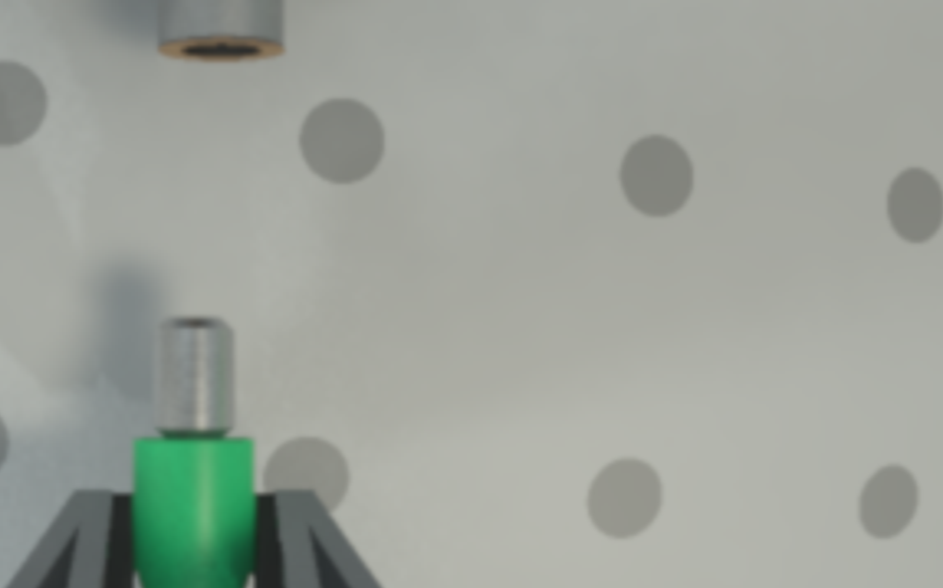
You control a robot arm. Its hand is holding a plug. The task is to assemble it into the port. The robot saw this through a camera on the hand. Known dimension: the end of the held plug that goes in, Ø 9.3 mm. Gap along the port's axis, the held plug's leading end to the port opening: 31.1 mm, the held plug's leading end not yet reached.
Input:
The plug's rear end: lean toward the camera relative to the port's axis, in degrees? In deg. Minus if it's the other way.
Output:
5

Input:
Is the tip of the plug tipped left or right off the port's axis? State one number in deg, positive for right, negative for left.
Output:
0

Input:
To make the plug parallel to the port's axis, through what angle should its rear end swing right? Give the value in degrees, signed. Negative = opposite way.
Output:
0

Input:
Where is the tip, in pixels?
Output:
(193, 317)

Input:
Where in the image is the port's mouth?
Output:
(221, 50)

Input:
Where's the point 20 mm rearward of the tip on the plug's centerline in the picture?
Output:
(193, 491)

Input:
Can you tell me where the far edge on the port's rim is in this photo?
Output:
(221, 57)

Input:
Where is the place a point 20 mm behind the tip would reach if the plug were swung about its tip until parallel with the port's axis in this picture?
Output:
(193, 488)

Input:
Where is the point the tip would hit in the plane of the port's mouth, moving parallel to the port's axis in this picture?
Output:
(193, 50)
